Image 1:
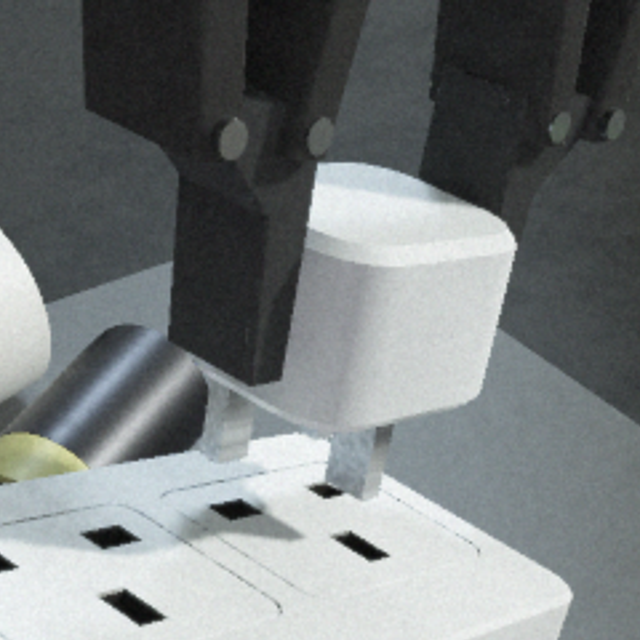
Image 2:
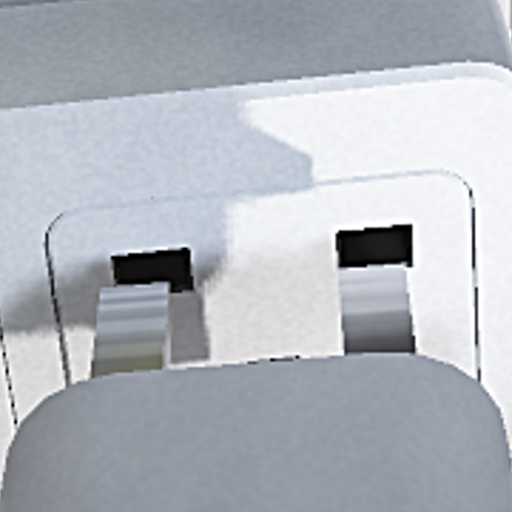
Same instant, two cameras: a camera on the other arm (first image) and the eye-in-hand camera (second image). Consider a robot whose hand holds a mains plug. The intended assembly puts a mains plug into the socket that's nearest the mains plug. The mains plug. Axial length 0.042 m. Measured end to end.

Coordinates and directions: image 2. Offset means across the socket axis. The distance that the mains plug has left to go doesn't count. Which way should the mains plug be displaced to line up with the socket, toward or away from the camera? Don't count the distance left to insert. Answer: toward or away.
away
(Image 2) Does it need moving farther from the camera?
Yes.
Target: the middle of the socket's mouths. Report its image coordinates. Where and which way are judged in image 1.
(325, 524)
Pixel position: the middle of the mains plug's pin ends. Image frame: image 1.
(315, 470)
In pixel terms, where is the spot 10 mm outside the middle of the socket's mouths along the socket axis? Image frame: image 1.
(339, 467)
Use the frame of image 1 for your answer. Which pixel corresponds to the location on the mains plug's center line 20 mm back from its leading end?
(339, 349)
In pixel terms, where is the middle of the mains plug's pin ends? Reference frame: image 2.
(262, 369)
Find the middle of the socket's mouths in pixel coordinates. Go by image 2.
(271, 336)
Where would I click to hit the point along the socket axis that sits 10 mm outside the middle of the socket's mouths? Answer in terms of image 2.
(277, 414)
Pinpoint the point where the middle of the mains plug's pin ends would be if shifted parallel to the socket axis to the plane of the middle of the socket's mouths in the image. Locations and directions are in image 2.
(258, 309)
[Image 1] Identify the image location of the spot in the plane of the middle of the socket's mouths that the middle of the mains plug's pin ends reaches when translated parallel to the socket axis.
(305, 515)
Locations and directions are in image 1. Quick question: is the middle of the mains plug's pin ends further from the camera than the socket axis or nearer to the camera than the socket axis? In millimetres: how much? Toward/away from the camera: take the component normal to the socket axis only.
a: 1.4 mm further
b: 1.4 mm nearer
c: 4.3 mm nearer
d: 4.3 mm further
a
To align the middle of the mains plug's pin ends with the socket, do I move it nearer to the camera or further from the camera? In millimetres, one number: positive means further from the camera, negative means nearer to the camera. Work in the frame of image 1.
-1.4
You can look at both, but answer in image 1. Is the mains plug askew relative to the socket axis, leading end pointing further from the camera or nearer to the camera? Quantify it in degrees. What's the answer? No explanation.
2° further
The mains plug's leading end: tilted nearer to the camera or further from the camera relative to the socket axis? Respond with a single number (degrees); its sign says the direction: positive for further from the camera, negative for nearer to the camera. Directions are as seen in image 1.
2
